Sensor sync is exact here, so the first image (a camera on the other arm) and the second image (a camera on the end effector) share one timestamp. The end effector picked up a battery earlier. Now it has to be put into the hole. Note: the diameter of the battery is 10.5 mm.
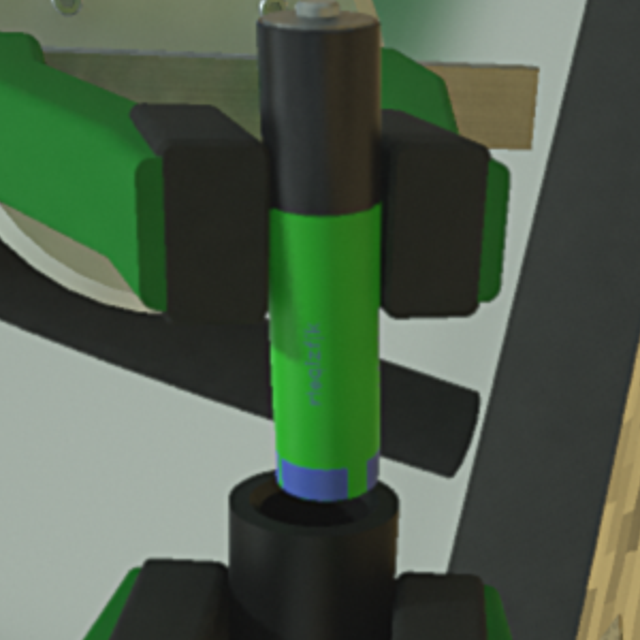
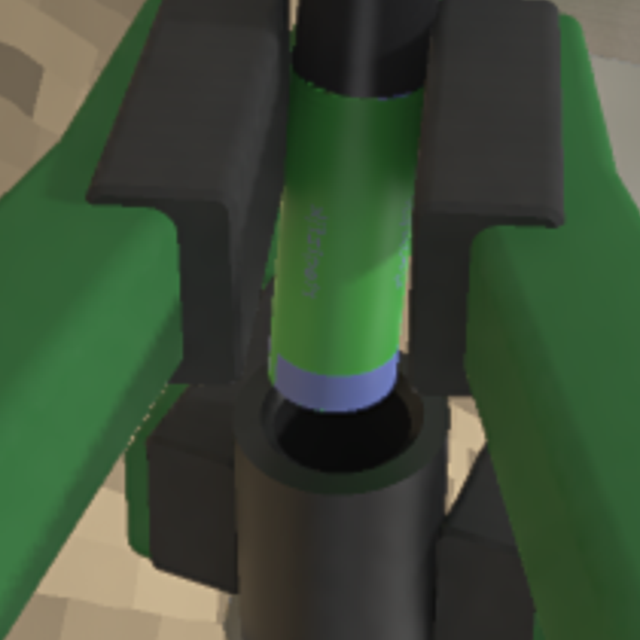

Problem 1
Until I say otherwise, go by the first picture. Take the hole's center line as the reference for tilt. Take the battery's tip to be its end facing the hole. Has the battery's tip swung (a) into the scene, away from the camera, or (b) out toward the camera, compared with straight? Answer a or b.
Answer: a
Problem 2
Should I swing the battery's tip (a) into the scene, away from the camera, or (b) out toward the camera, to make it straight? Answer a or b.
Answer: b
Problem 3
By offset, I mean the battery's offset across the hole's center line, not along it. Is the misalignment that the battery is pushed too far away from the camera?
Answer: No
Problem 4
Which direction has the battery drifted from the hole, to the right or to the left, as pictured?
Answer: It has drifted to the right.
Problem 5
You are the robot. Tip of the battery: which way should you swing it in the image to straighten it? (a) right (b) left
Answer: b
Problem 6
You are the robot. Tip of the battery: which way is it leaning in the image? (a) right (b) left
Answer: a
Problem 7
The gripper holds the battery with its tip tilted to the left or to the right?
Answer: The tip is tilted to the right.
